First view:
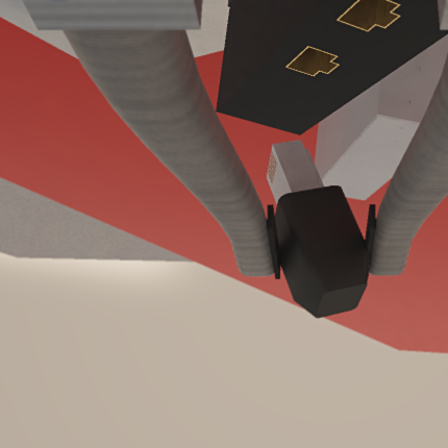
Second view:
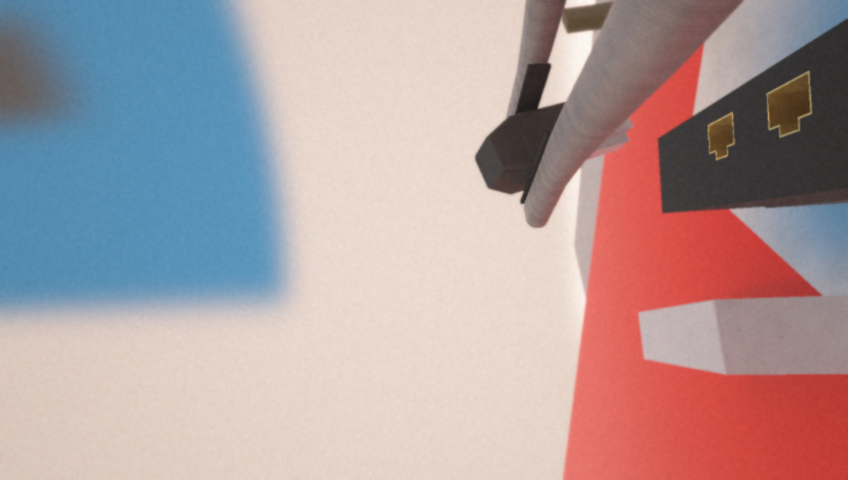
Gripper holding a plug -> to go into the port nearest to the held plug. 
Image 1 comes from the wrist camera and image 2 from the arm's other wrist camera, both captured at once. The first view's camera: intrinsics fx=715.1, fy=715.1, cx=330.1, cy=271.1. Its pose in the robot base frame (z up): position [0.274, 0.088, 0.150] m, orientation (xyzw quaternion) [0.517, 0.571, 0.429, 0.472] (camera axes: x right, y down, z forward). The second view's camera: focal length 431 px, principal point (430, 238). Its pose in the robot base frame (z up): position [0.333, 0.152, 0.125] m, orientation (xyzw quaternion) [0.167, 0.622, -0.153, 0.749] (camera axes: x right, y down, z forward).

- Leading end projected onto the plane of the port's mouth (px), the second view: (719, 116)
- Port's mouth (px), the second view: (720, 134)
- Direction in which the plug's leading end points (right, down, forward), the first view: [-0.34, -0.83, 0.44]
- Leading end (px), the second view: (614, 127)
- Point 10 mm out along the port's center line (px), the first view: (306, 101)
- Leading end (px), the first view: (283, 158)
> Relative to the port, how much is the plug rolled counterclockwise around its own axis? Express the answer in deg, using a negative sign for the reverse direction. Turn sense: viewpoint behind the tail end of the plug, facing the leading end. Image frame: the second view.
14
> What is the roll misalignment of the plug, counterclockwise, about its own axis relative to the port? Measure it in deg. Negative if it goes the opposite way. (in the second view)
14
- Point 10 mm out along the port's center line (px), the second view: (677, 138)
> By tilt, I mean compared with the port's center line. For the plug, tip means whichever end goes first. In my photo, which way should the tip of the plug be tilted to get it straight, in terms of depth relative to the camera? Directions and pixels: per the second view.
Toward the camera
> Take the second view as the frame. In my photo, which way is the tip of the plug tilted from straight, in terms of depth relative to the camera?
Away from the camera
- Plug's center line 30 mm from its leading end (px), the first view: (327, 268)
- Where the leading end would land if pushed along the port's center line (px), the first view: (294, 55)
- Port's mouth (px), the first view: (311, 61)
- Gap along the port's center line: 25.1 mm
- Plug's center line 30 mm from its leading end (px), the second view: (516, 155)
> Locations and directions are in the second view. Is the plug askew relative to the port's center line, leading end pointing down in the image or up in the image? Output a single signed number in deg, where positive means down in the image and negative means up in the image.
-9
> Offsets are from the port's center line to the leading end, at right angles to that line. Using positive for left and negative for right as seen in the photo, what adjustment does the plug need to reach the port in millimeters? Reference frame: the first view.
-4.0 mm
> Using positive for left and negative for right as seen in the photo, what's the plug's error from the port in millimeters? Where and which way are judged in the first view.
+4.0 mm
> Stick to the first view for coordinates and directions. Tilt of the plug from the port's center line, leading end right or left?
Left
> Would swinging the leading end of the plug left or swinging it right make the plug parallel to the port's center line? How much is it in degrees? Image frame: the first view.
Right, 23 degrees
